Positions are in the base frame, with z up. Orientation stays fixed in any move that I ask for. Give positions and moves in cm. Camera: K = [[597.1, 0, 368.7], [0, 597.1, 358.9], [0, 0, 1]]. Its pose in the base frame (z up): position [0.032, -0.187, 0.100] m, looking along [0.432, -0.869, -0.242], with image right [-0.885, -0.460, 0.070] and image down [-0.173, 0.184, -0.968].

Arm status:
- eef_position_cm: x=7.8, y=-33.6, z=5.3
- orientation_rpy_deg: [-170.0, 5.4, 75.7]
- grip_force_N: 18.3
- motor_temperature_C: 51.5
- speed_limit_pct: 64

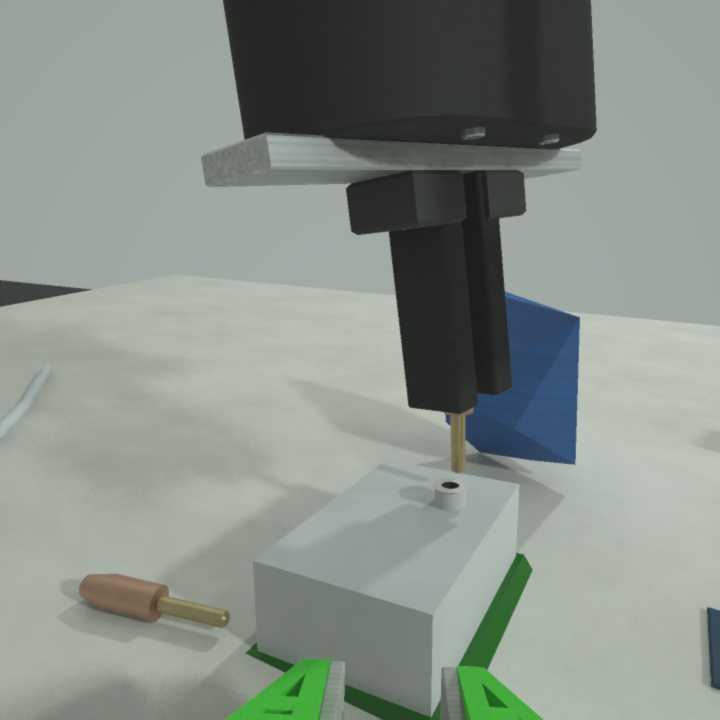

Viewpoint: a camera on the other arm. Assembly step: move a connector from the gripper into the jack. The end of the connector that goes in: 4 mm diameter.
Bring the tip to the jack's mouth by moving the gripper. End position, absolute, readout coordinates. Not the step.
x=7.7, y=-32.7, z=5.3
